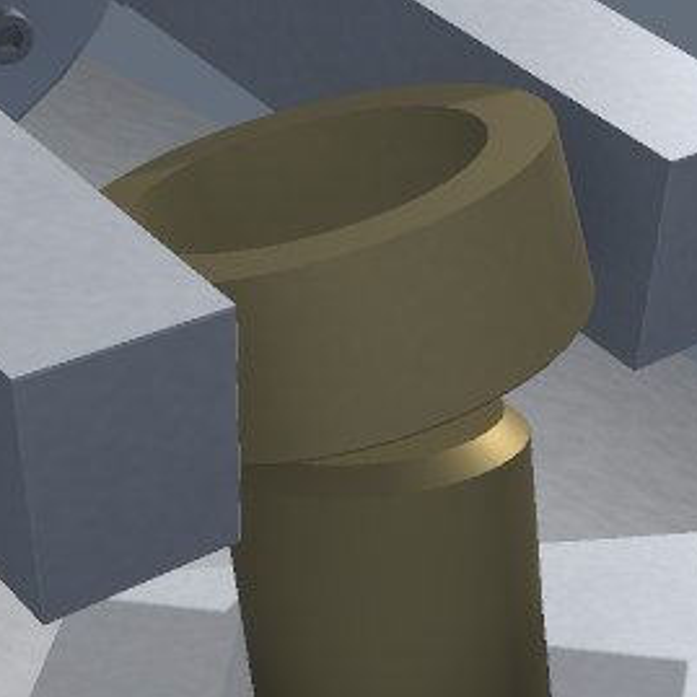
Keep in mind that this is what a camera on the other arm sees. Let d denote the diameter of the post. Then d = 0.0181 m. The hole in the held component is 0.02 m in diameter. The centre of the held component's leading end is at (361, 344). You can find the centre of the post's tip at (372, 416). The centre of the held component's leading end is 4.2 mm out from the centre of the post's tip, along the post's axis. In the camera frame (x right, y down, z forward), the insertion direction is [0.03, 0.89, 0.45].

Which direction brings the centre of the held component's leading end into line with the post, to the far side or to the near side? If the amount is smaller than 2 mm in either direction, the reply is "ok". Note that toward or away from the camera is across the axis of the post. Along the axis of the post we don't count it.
ok

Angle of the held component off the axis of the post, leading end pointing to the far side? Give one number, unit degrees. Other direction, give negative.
6

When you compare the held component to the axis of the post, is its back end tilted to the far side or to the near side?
near side

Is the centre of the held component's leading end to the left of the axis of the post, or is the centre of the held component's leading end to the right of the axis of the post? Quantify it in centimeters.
left, 0.01 cm

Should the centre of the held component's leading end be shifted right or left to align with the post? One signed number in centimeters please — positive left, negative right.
-0.01
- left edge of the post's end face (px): (237, 429)
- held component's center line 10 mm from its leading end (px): (307, 176)
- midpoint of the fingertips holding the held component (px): (466, 344)
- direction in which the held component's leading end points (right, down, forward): [0.19, 0.81, 0.56]
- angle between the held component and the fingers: 70 degrees
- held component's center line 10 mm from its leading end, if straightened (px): (341, 165)
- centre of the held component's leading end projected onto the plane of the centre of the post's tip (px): (369, 413)
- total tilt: 12 degrees
